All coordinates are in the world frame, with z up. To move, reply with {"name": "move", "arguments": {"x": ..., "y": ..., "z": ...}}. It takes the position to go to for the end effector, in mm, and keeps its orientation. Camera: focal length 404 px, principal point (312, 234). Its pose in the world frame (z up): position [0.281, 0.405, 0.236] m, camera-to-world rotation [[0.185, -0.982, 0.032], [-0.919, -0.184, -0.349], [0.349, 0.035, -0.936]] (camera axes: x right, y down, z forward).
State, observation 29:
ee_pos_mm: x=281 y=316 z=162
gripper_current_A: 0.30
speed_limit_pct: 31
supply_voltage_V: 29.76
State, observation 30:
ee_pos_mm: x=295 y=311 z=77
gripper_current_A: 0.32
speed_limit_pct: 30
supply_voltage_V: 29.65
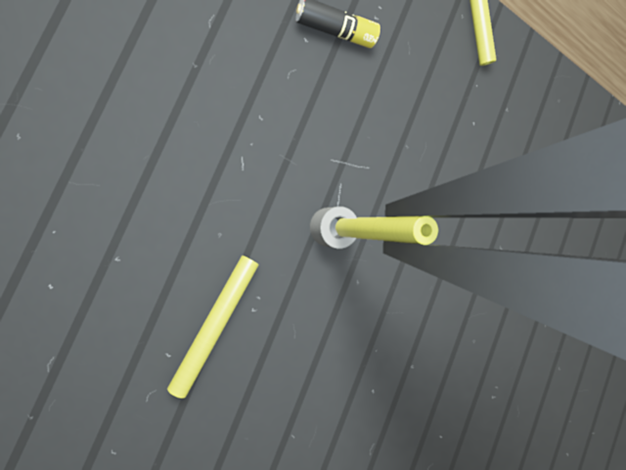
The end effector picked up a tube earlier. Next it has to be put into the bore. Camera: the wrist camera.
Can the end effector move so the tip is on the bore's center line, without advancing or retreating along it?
{"name": "move", "arguments": {"x": 295, "y": 311, "z": 77}}
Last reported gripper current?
0.32 A
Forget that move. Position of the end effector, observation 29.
x=281 y=316 z=162
